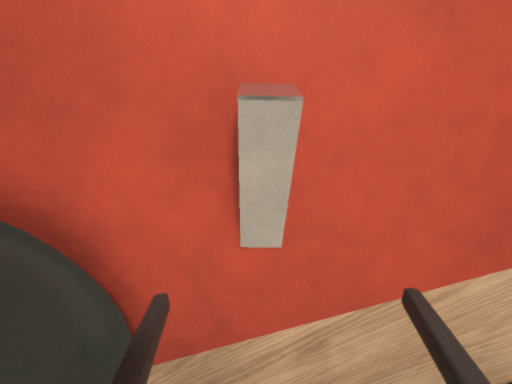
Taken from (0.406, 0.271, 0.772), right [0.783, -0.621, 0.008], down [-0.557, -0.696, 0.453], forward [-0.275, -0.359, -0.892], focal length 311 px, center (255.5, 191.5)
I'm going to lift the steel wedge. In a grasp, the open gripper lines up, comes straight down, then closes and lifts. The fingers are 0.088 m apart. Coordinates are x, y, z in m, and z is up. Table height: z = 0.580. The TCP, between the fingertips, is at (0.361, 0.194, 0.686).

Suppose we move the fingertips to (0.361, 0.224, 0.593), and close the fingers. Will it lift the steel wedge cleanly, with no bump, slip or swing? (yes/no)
yes

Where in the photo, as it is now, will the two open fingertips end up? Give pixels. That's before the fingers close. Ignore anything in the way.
(169, 155) and (314, 151)
